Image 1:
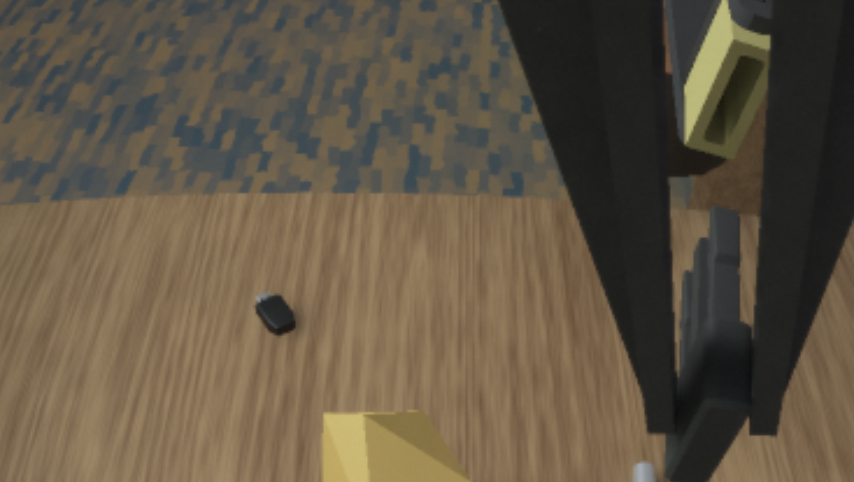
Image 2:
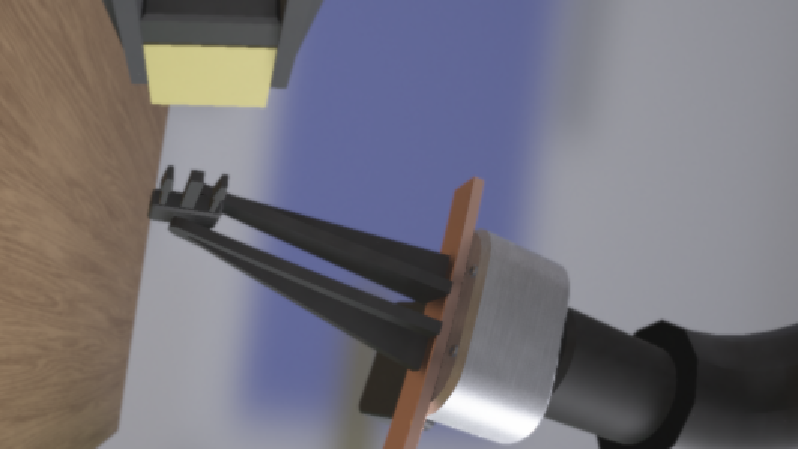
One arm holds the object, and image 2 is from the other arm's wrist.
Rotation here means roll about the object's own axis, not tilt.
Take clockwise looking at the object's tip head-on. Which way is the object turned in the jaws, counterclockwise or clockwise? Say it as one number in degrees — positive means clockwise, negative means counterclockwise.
-16

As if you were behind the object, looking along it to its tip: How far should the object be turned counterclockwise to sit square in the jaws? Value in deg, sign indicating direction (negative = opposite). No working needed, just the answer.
16

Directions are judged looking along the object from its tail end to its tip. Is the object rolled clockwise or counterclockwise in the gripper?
Clockwise
